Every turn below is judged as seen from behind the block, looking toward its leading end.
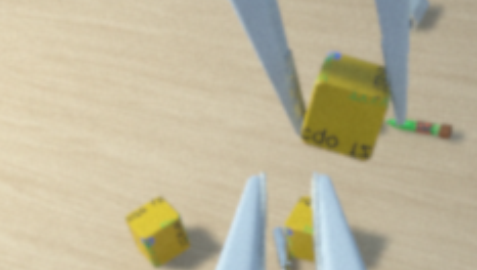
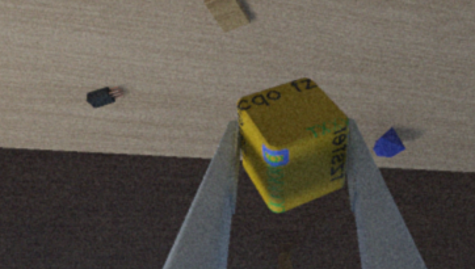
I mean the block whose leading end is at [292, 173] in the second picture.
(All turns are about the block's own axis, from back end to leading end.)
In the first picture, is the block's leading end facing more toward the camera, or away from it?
toward
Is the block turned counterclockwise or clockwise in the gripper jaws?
counterclockwise
